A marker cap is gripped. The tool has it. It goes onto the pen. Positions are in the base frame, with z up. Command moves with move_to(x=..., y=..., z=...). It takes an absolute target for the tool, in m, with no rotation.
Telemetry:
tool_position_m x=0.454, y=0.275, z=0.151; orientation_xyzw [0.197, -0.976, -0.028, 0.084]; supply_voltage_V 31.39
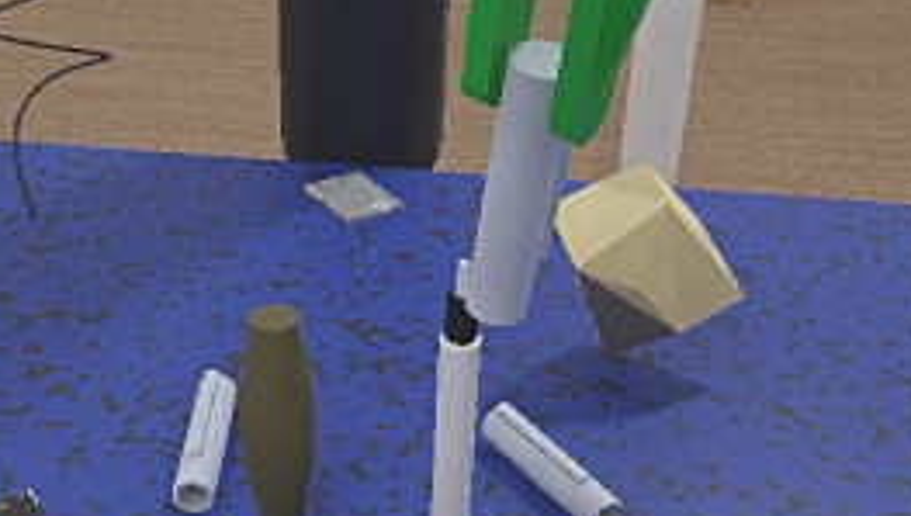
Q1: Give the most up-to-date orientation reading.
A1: [0.197, -0.976, -0.028, 0.084]
